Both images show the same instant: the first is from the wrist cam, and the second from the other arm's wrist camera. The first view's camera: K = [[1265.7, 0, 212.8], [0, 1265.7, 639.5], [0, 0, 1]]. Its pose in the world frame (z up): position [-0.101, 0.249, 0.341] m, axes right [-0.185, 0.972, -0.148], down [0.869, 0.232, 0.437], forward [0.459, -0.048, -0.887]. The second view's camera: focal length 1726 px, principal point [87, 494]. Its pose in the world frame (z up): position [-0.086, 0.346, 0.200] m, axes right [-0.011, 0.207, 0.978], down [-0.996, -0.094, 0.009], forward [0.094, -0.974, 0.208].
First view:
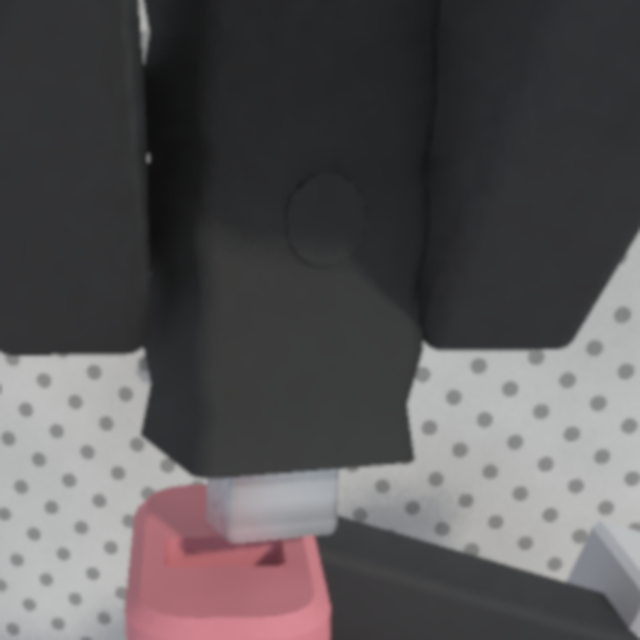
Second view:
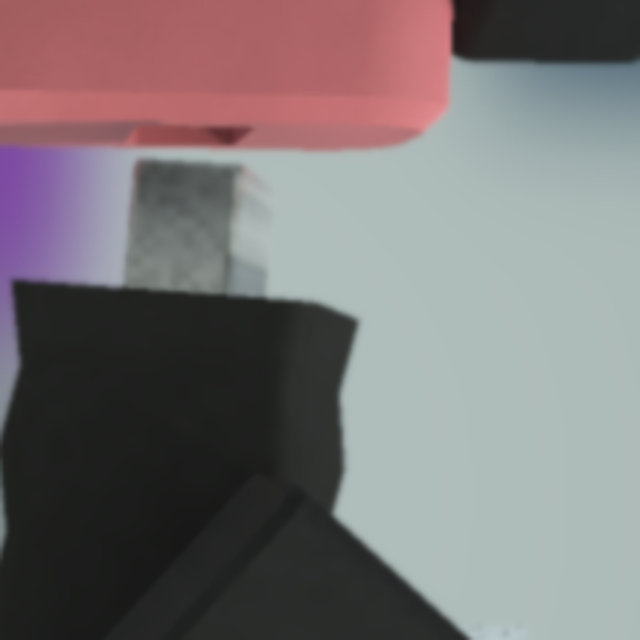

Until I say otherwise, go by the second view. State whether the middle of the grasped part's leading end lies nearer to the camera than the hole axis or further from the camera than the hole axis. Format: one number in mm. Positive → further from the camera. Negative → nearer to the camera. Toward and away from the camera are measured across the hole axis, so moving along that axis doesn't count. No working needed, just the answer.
-4.3

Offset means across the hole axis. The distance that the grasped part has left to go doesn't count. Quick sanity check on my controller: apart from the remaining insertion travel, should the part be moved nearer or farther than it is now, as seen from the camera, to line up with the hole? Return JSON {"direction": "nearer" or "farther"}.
{"direction": "farther"}

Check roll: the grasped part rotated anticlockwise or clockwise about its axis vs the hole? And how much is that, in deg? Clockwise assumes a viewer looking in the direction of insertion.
Anticlockwise, 19°

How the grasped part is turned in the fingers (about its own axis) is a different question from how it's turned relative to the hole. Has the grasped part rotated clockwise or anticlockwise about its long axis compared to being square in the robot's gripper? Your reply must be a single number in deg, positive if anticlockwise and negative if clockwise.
19

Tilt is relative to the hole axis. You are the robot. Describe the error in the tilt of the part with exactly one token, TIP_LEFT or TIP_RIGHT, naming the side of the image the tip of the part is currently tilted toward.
TIP_RIGHT

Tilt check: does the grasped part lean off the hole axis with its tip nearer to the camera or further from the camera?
Further

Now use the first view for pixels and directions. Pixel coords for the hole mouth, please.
[224, 551]

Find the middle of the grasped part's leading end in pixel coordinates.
[270, 528]

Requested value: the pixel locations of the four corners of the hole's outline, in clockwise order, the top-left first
[165, 537], [281, 536], [286, 566], [164, 567]

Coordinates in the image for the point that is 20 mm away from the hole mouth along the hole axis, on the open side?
[223, 345]

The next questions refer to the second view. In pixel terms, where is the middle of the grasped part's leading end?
[207, 172]

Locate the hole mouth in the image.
[187, 136]

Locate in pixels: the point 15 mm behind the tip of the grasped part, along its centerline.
[185, 414]

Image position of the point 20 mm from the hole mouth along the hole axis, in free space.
[182, 446]

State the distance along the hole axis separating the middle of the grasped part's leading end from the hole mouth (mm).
2.7 mm

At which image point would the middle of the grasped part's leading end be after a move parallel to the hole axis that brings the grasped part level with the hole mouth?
[208, 128]

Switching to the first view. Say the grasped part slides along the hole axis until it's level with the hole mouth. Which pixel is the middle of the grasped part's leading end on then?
[270, 554]
